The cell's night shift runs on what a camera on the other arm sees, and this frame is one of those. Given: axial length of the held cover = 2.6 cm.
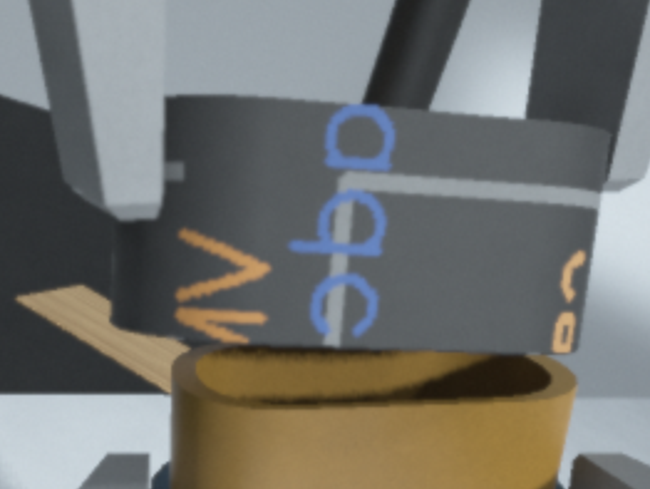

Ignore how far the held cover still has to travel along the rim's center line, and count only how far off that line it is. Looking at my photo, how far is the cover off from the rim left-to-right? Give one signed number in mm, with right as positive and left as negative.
-4.5 mm
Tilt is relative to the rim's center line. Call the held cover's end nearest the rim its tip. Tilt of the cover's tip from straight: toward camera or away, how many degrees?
Toward, 12.1°
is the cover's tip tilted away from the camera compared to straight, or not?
no
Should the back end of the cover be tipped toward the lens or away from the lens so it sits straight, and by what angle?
Toward the lens, 12.1°
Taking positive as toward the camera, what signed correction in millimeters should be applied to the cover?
-7.0 mm
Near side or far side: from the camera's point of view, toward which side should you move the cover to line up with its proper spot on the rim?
Far side
